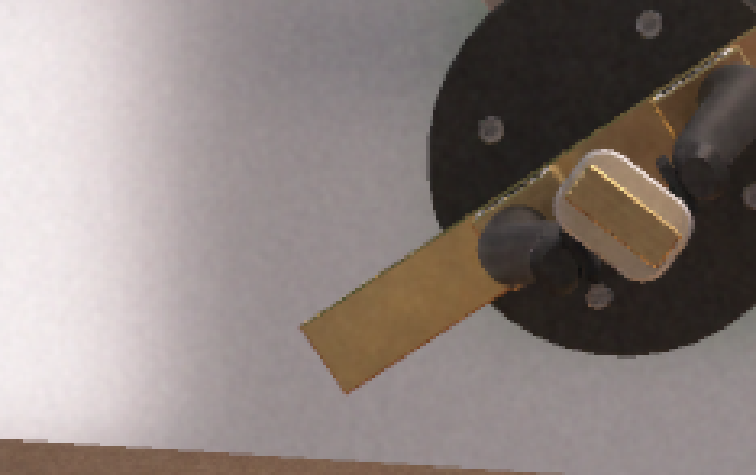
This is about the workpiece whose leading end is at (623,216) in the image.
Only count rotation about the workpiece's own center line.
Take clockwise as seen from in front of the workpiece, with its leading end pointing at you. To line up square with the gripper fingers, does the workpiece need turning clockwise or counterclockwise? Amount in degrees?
20° clockwise
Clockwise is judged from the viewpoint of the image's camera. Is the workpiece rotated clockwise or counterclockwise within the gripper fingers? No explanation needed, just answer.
counterclockwise
